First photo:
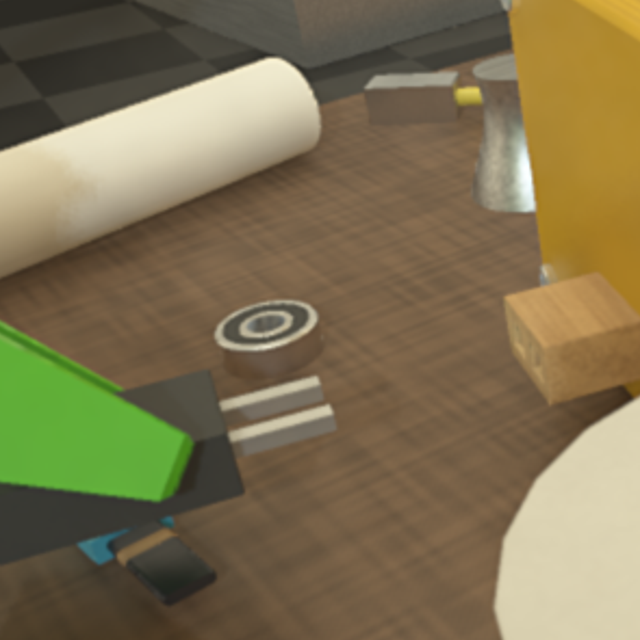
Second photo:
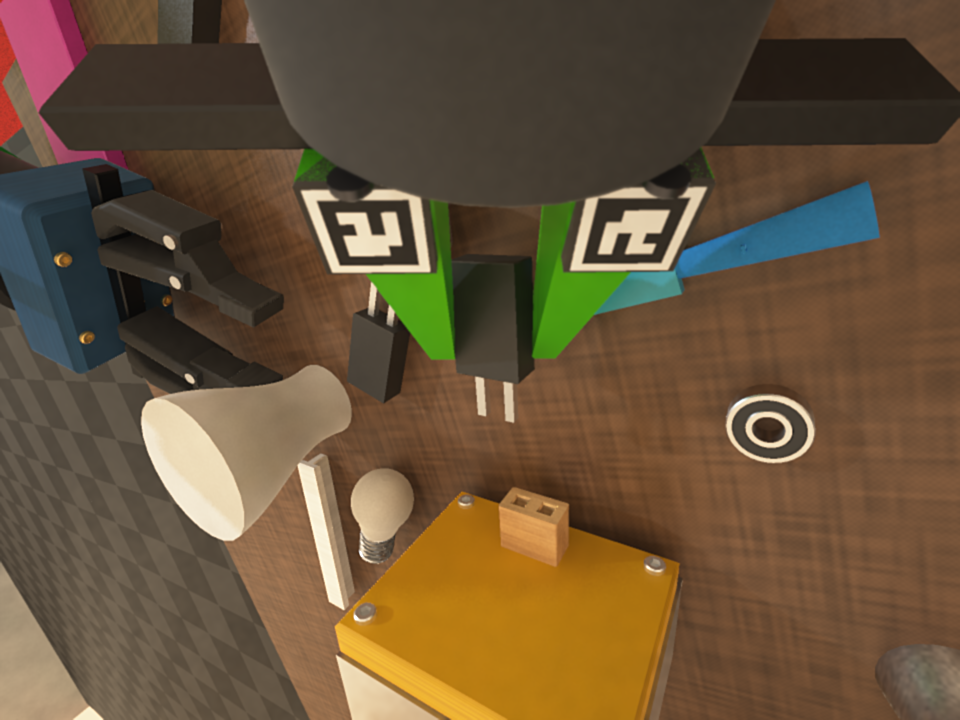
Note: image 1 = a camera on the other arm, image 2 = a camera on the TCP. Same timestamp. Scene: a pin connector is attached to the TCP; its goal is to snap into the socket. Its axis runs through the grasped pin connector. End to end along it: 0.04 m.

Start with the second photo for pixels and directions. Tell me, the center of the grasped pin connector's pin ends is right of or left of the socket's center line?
Left
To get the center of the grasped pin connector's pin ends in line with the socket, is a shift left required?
No
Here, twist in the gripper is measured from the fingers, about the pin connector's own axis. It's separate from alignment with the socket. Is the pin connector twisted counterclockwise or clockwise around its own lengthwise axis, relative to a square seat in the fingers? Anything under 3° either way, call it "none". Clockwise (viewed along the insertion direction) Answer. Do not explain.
Clockwise
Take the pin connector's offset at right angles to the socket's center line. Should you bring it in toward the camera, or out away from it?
Out away from it
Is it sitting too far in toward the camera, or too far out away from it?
Too far in toward the camera
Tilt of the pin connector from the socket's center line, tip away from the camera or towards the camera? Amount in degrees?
0°
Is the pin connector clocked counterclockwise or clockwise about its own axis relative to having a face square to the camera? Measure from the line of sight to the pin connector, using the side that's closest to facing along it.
Clockwise
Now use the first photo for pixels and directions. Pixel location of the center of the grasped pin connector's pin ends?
(326, 402)
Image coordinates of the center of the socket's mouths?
(526, 349)
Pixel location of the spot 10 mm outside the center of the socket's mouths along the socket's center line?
(457, 368)
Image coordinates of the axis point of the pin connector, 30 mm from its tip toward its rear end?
(76, 470)
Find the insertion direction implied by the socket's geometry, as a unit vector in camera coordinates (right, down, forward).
[0.91, -0.26, 0.31]
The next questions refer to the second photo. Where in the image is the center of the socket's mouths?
(533, 504)
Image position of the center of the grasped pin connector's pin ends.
(498, 416)
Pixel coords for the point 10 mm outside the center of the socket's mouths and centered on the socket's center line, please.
(532, 474)
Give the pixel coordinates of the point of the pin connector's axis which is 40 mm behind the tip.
(489, 259)
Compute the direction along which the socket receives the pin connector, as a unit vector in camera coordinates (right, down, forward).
[0.06, 0.92, 0.38]
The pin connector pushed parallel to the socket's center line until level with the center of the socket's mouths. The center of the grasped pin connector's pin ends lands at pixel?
(502, 507)
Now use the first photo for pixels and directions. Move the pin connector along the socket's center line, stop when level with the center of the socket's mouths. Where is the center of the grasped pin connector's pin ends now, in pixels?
(539, 343)
